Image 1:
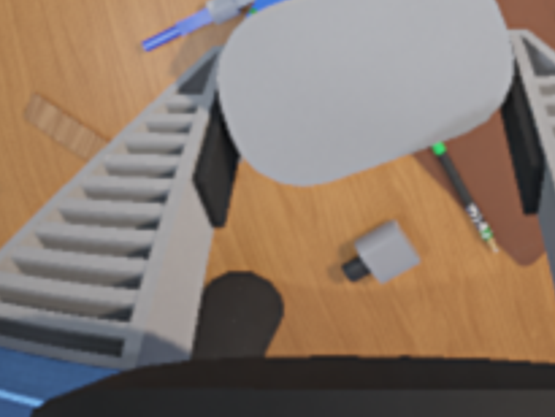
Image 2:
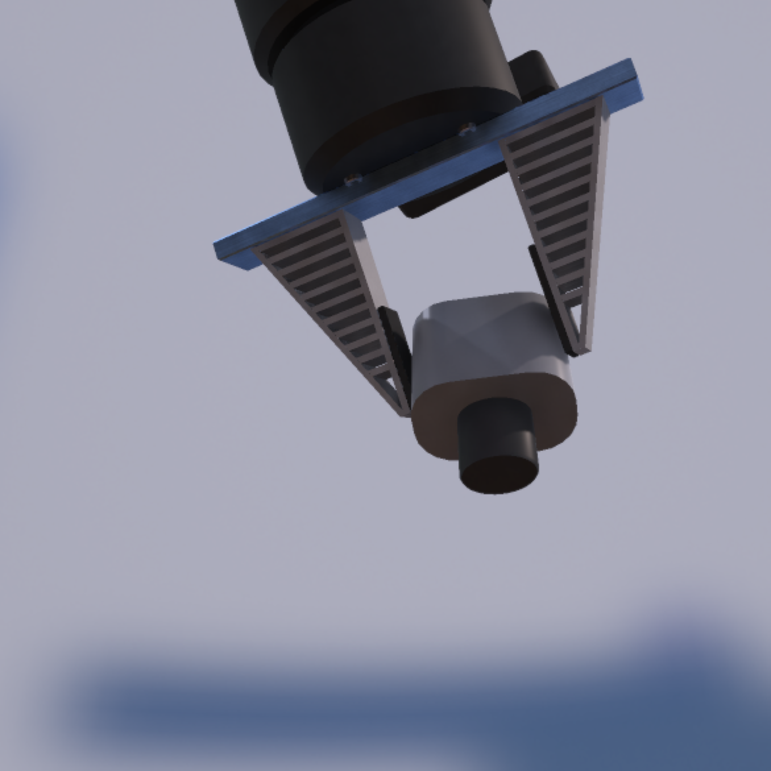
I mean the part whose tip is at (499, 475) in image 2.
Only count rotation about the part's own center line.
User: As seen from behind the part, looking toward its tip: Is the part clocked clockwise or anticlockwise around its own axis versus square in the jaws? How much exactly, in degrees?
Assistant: 17° anticlockwise
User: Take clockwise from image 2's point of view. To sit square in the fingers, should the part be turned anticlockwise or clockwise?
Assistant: anticlockwise
